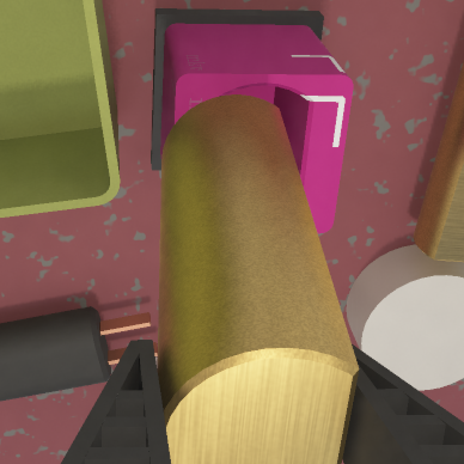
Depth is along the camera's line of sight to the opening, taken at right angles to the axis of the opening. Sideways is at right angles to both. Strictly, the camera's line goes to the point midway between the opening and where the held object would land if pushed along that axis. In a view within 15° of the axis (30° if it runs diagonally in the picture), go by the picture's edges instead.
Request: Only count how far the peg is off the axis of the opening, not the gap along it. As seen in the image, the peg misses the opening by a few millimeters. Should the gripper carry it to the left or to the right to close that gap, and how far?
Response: To the right, 6.0 mm

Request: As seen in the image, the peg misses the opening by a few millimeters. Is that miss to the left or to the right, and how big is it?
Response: To the left, 6.0 mm

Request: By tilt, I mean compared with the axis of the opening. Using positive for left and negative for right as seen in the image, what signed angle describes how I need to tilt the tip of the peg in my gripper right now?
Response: 4°

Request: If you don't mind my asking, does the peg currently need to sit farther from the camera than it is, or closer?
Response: farther
